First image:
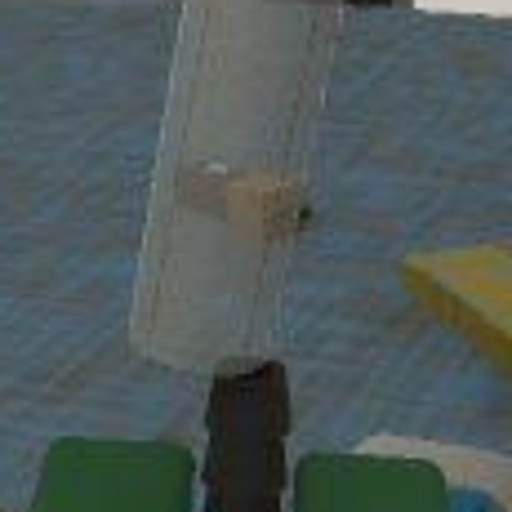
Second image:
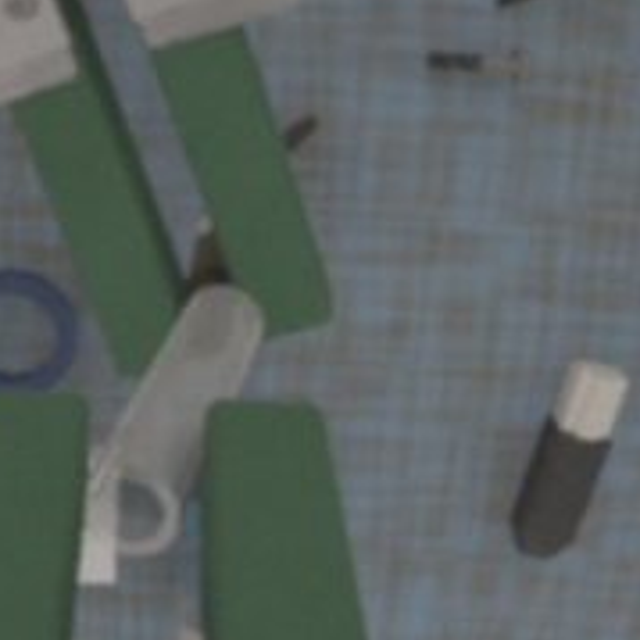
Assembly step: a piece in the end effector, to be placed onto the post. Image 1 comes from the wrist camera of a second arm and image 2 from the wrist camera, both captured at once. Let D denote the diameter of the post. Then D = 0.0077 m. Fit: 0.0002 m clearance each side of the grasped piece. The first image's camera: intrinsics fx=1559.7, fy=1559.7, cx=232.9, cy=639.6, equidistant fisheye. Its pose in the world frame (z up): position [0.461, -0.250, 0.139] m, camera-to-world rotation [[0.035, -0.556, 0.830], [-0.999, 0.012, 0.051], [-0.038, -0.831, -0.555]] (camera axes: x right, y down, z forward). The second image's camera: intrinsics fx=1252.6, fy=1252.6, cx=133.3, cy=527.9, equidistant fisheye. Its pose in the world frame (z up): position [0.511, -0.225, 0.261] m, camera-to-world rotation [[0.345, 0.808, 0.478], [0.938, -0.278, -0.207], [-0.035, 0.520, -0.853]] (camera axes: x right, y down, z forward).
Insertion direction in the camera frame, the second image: [0.12, -0.55, 0.83]
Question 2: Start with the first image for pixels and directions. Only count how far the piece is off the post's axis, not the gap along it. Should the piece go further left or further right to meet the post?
right
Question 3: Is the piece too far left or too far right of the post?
left
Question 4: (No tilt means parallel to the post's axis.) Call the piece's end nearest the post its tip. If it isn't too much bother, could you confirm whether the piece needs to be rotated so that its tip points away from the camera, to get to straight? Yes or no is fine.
No
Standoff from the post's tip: 0.004 m
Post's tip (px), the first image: (251, 369)
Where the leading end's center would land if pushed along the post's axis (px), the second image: (225, 311)
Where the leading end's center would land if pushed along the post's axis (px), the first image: (195, 384)
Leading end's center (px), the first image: (197, 343)
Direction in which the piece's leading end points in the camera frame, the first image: [-0.18, 0.78, 0.60]
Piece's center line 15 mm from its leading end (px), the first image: (230, 173)
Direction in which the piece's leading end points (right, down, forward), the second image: [0.26, -0.52, 0.81]
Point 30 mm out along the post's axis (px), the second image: (189, 438)
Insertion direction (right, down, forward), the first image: [-0.05, 0.83, 0.55]
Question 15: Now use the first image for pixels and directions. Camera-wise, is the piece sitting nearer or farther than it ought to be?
nearer
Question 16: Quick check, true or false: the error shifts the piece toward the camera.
True
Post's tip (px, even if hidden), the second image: (205, 341)
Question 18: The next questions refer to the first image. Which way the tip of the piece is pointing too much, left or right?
It points too much to the left.
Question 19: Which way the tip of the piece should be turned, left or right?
It should be turned to the right.
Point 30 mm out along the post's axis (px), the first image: (273, 18)
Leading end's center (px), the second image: (224, 321)
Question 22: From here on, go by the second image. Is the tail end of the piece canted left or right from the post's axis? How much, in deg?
8° left
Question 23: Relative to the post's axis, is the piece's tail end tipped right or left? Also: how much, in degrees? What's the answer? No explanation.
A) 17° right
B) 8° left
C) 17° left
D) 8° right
B
